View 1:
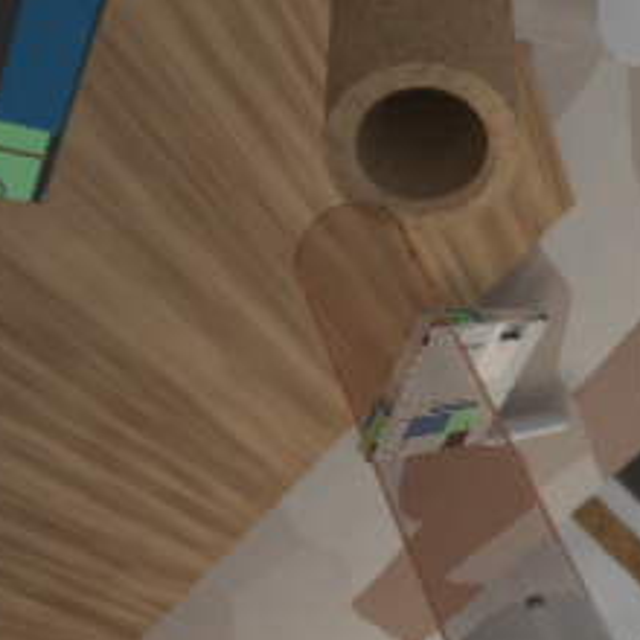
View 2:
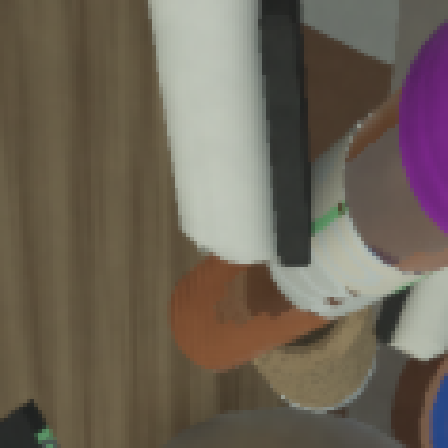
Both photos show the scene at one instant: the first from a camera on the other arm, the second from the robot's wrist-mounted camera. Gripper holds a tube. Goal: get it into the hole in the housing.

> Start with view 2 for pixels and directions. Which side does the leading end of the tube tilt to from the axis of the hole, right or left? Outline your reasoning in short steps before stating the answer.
Leading end at (214, 319)
50 mm back along its center line: (339, 237)
If it were straight, that would be at (137, 221)
The difference has a component of 197.4 px right
At about 11.92 px/mm, that's 197.4 / 11.92 = 16.6 mm
Its back end leans asin(16.6 / 50) = 19° that way, so its leading end points left
Final answer: Left
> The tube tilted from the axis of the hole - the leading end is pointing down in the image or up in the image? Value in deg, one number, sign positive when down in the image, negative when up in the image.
-1
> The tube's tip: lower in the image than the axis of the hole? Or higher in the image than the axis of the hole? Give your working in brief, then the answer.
Leading end at (214, 319), hole at (294, 289)
Gap along the axis ≈ 4.4 mm
Pushed straight in, it lands at (219, 325)
Its miss has a component of 35.8 px down in the image
Scale that way ≈ 9.4 px/mm
Offset = 35.8 / 9.4 = 3.8 mm
Final answer: Lower
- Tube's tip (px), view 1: (349, 249)
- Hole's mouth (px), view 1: (421, 154)
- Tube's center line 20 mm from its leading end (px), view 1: (414, 393)
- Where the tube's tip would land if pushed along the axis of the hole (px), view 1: (350, 216)
